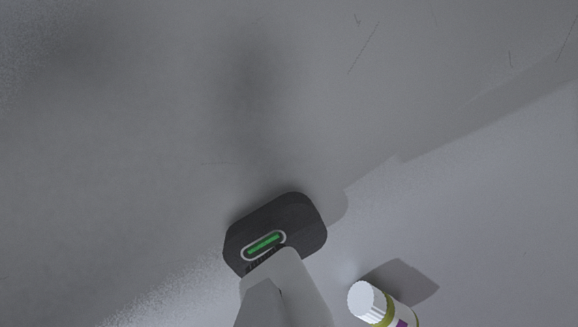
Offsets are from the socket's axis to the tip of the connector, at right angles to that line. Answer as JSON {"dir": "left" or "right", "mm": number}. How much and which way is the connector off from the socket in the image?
{"dir": "right", "mm": 0.9}
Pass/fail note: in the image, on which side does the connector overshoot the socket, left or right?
Right
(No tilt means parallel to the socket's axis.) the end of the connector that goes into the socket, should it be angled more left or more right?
right
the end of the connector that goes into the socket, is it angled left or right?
left
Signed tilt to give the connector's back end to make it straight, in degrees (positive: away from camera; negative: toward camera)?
+11°
